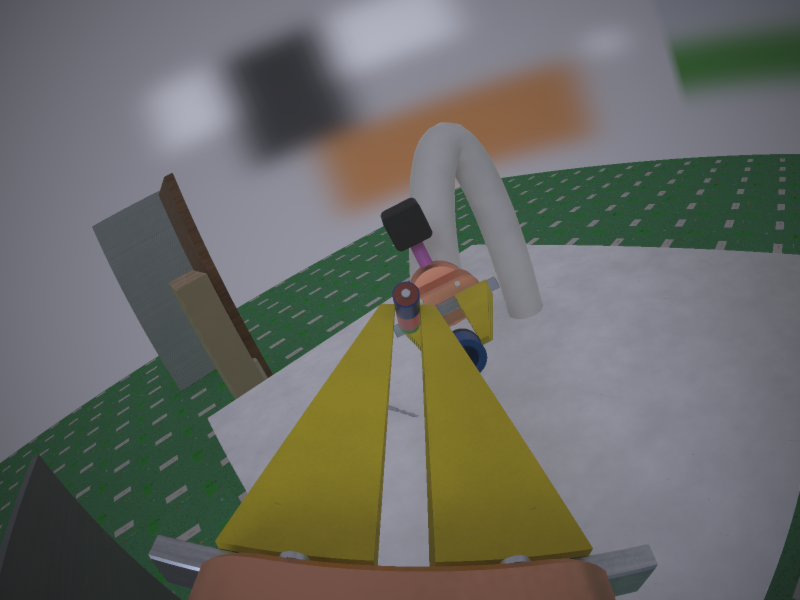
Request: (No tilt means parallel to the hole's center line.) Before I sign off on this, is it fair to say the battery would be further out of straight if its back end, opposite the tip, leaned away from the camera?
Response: No

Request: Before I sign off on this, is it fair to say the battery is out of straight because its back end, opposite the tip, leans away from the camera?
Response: No

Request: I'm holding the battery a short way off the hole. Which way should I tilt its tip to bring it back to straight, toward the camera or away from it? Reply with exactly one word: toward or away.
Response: toward

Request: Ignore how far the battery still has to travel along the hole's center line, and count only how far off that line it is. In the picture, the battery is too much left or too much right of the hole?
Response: Too much left

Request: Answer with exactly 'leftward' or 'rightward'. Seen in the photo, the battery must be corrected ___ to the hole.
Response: rightward

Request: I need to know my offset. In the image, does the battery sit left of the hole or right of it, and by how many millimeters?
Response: Left of it, 24.0 mm

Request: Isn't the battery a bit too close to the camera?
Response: Yes

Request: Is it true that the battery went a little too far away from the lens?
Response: No
